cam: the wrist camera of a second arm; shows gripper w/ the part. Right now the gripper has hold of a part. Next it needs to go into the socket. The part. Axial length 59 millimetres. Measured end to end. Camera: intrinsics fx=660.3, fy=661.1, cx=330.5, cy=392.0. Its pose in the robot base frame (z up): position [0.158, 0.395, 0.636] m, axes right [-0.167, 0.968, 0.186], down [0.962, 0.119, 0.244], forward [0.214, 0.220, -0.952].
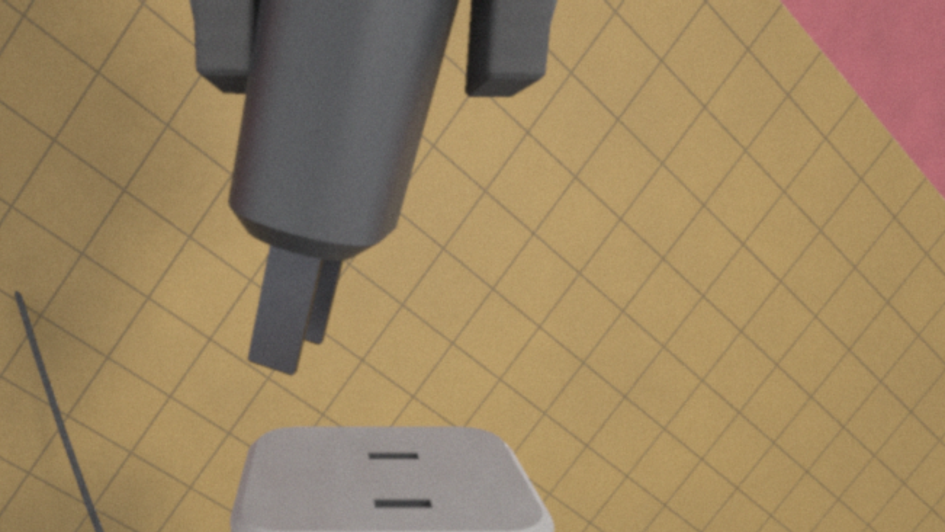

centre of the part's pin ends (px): [287, 352]
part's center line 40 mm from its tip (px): [361, 23]
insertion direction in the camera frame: [0.00, 0.94, 0.35]
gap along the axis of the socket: 13.6 mm
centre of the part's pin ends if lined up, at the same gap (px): [401, 378]
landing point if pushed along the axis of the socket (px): [289, 443]
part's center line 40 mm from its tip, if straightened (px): [279, 15]
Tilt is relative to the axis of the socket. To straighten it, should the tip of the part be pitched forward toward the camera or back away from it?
The tip should be pitched forward toward the camera.
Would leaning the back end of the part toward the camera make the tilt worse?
Yes
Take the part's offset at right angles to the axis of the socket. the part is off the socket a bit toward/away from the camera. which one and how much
away, 10.2 mm
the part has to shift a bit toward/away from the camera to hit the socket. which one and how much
toward, 10.2 mm
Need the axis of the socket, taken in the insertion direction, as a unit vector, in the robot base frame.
[0.98, 0.19, -0.11]
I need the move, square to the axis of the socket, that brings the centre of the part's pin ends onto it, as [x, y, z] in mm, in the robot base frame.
[-1.0, 12.3, 12.9]
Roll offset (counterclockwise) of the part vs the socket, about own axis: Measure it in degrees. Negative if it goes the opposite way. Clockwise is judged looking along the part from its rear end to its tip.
-15
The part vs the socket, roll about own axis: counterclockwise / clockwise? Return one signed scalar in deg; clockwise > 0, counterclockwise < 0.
15
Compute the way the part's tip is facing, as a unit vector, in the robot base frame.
[0.97, -0.03, -0.23]
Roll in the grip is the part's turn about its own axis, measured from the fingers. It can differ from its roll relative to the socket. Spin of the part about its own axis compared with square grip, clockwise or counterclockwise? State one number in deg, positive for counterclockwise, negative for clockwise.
-13
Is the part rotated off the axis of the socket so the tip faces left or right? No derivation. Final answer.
left
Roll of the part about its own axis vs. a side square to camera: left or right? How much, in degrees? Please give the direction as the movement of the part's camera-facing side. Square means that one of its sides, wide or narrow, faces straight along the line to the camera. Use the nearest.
left, 14°
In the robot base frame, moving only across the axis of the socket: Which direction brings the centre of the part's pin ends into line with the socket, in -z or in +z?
+z
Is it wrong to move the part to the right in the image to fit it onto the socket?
No
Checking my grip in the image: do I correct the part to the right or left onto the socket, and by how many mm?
Right, 14.6 mm
